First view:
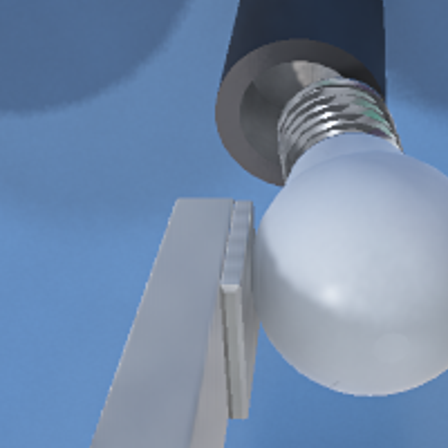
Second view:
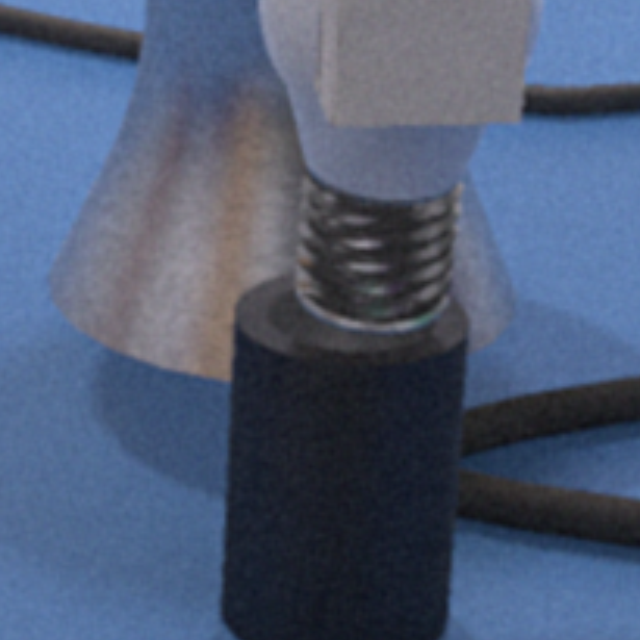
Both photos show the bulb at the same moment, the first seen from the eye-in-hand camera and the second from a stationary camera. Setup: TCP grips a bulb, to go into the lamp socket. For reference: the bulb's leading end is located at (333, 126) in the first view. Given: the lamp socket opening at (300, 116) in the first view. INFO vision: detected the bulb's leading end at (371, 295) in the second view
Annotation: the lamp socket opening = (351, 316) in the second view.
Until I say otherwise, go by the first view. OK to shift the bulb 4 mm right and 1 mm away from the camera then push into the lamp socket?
No. That move goes the wrong way. Tilt the bulb's tail end 9° left, pivoting on its leading end. Shift the bulb 4 mm left and 1 mm away from the camera. Then slide it straight in.
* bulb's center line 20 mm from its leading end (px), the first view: (358, 219)
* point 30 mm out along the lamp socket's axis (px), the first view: (285, 262)
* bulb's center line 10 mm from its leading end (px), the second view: (381, 197)
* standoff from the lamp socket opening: 4 mm
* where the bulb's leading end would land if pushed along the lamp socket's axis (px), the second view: (369, 335)
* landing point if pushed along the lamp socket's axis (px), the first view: (334, 111)
